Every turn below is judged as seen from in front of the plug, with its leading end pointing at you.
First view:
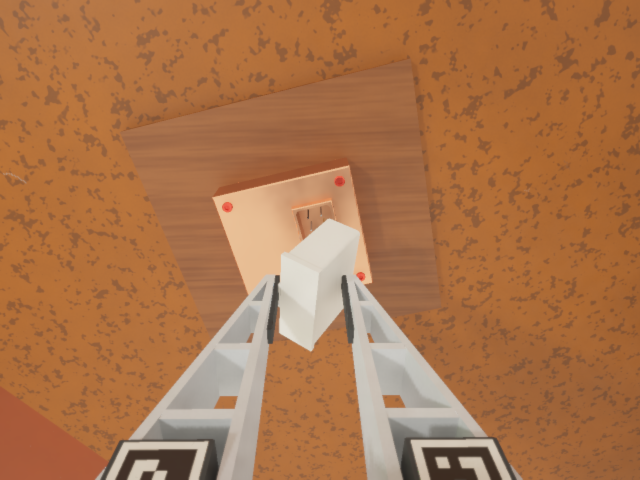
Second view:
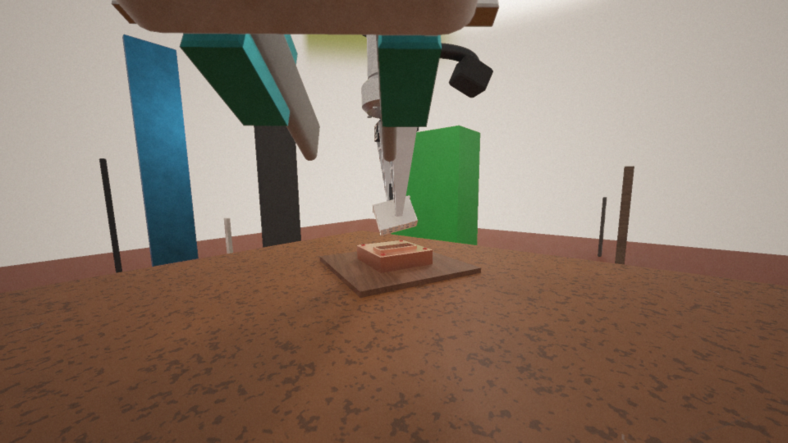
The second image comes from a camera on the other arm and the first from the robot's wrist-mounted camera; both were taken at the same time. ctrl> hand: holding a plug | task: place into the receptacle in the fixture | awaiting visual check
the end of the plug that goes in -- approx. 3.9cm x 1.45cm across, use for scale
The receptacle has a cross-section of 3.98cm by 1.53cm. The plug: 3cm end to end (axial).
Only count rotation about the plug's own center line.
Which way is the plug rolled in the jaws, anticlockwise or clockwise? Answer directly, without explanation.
Anticlockwise
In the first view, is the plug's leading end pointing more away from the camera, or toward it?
Away
